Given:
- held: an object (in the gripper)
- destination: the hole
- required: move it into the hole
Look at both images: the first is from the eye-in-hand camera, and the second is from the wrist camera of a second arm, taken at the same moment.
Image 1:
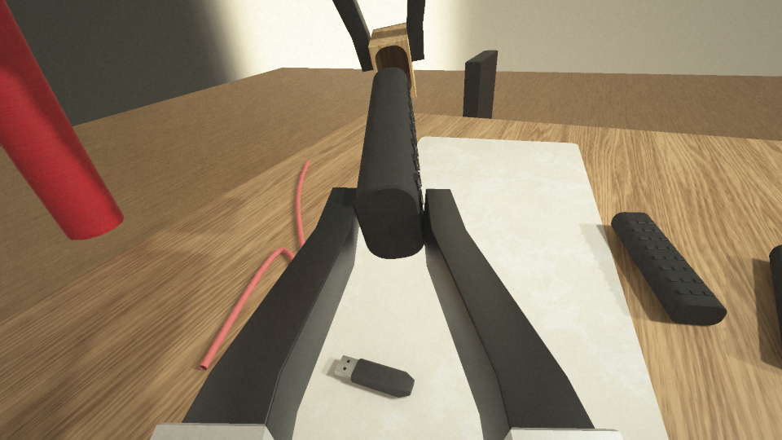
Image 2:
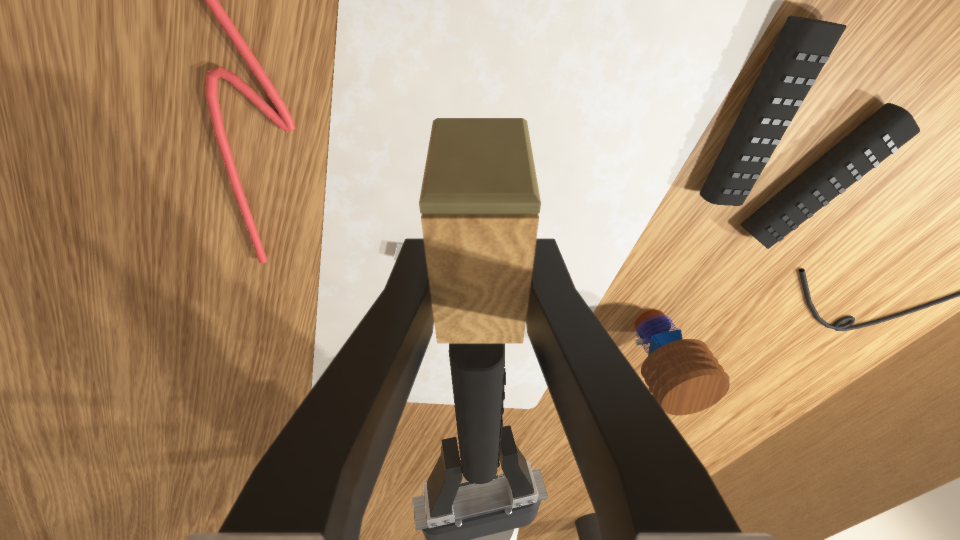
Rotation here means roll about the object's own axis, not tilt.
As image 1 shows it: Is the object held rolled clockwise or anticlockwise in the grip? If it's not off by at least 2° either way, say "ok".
Anticlockwise
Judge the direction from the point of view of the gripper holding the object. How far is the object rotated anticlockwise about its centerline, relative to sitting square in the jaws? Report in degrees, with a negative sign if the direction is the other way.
+12
